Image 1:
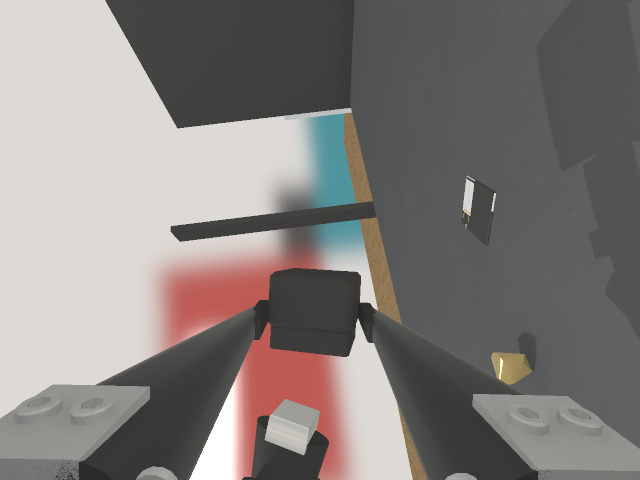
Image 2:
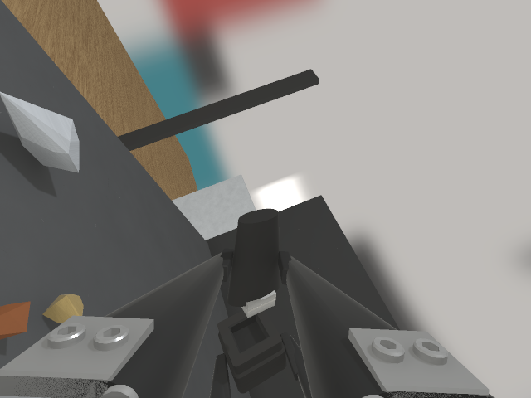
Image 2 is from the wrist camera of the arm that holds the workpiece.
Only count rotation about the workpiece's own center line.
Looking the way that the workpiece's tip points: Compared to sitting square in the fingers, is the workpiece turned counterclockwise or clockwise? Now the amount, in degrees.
counterclockwise, 31 degrees
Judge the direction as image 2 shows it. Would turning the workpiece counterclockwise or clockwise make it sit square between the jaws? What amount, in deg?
clockwise, 31 degrees
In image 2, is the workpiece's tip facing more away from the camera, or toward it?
away
